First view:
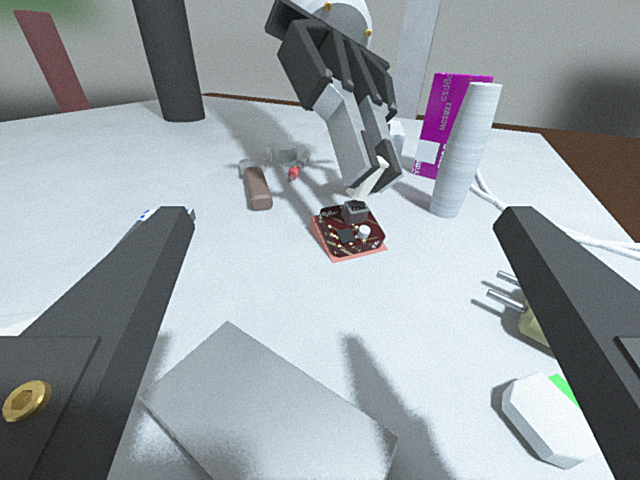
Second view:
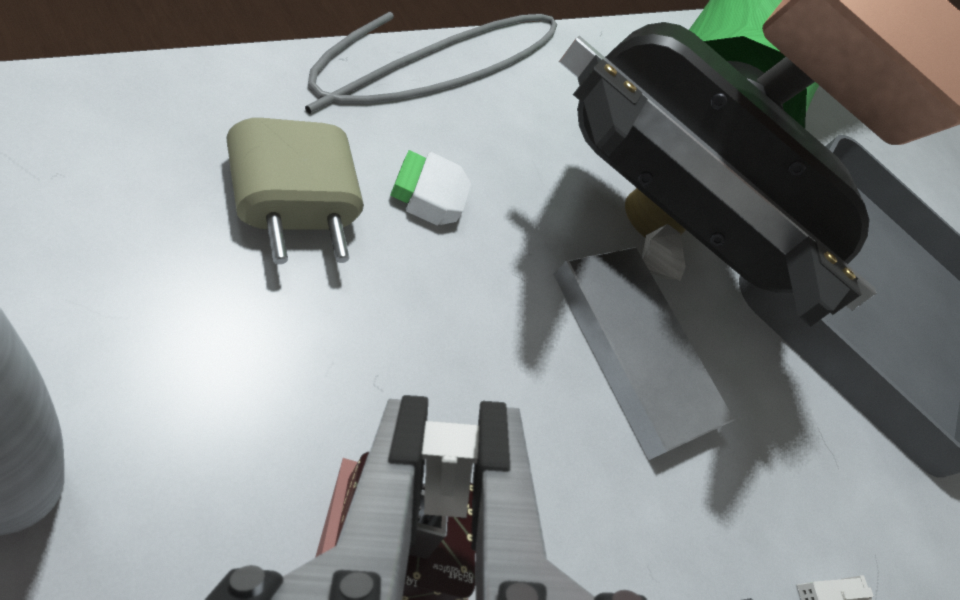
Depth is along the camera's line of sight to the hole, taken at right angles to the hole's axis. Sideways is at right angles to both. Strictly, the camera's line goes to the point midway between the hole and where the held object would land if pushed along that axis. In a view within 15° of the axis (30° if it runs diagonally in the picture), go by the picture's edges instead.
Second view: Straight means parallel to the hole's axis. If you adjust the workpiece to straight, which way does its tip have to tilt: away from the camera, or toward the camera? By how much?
Toward the camera, 15.2 degrees
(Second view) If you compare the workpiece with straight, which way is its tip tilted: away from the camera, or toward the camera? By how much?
Away from the camera, 15.2 degrees
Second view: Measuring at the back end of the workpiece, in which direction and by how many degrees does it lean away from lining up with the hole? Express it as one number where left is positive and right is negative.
+15.8°
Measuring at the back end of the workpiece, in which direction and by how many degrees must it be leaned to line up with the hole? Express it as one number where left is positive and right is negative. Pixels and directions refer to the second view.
-15.8°
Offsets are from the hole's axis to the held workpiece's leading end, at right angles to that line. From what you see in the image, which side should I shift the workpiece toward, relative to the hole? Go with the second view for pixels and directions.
The left
